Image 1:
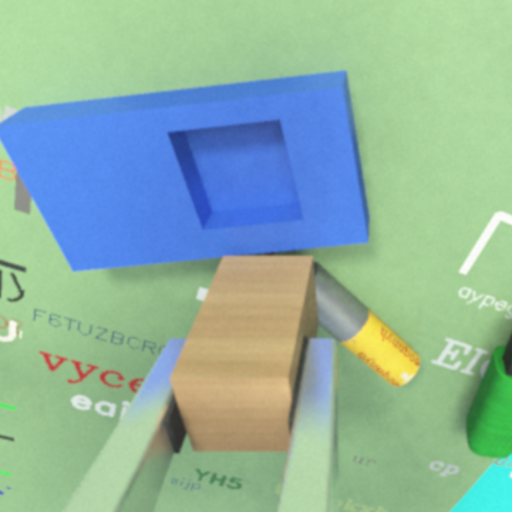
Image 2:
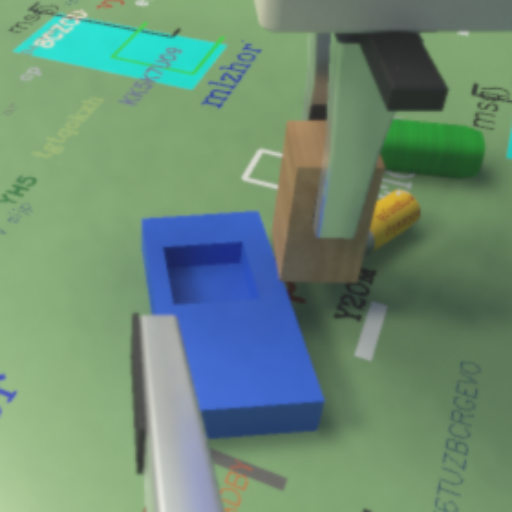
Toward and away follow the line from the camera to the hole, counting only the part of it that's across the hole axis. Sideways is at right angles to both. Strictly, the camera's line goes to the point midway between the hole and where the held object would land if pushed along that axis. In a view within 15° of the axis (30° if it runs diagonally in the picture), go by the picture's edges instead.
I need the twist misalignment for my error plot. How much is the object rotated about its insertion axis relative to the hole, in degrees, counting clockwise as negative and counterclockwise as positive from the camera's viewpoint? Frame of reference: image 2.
-7°

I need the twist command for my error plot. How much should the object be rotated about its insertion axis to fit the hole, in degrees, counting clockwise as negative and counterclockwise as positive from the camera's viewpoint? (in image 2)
7°

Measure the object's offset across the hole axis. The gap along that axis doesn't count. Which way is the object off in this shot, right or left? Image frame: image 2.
It's off to the right.

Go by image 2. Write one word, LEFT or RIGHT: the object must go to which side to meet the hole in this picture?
LEFT

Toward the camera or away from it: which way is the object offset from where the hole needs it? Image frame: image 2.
Away

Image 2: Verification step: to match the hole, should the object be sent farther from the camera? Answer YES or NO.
NO

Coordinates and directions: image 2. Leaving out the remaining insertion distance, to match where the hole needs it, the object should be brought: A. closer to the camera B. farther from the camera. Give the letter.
A
